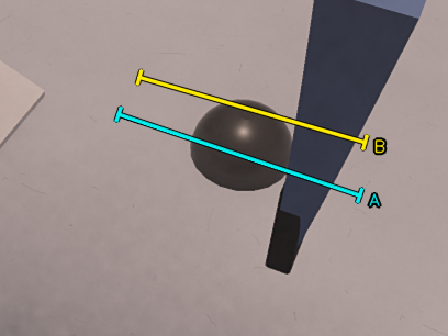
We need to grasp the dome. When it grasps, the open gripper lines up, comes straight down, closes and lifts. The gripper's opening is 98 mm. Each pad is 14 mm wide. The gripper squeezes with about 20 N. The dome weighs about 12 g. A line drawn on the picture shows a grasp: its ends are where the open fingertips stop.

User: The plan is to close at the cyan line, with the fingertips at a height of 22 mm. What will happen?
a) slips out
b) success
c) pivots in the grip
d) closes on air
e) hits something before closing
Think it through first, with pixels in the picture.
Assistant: Open fingertips: (118, 114) and (359, 195)
Way in: clear.
Between the pads: nothing. They close 6 mm short of it.
Answer: d
